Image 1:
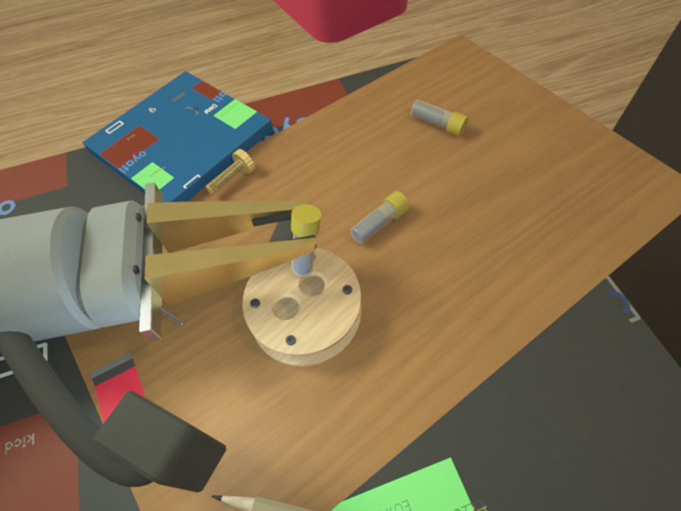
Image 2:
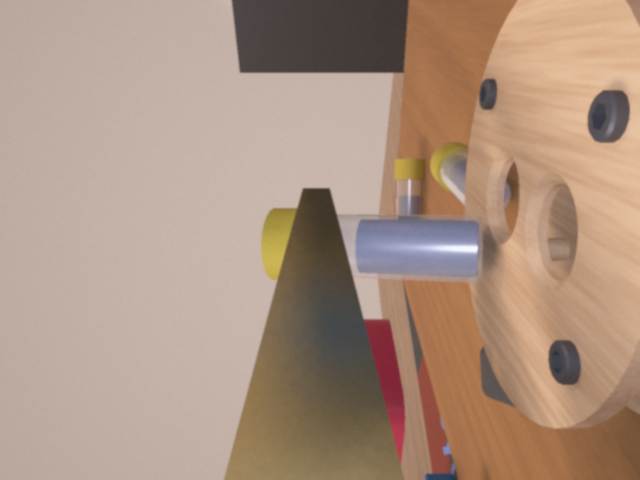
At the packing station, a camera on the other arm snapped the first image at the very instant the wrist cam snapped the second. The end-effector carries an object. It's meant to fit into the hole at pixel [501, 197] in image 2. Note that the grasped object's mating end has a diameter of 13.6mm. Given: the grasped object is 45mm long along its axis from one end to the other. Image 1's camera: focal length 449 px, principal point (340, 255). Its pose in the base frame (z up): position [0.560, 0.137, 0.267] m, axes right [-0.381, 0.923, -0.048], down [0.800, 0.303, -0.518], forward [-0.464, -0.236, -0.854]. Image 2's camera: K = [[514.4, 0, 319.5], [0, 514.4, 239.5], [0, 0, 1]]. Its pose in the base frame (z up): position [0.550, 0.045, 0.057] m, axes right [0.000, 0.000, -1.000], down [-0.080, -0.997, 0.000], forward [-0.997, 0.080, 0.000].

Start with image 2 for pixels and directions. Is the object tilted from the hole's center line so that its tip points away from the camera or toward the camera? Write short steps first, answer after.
If it were straight, the object would be seen about 72° from end-on
It's seen about 90° from end-on
Its tail end leans 90 - 72 = 18° away from the camera, so its tip points toward the camera
=> toward

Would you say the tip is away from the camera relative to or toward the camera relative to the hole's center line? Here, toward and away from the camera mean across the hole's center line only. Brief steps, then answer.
Image 2: tip at (482, 249), hole at (501, 197)
Image 1: tip at (302, 269), hole at (312, 283)
Let g be the gap along the axis, d the offset away from image 2's camera, and s the offset downward in image 2
s ≈ 10.1 mm
In image 2 it looks 3.3 mm out along the axis: 0.94 g + 0.33 d - 0.02 s = 3.3
In image 1 it looks -4.2 mm across the axis (right is positive): 0.66 d - 0.75 s = -4.2
Solving: g = 1.9 mm, d = 5.1 mm
=> away

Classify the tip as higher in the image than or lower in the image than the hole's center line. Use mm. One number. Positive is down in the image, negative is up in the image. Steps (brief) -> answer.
Tip at (482, 249), hole at (501, 197)
Gap along the axis ≈ 1.9 mm
Pushed straight in, it lands at (492, 249)
Its miss has a component of 51.7 px down in the image
Scale that way ≈ 5.12 px/mm
Offset = 51.7 / 5.12 = 10.1 mm
=> 10.1
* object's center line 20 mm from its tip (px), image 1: (304, 246)
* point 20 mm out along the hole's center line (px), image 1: (309, 267)
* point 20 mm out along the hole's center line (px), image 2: (396, 197)
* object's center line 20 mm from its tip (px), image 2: (383, 246)
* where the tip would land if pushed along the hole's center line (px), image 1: (303, 271)
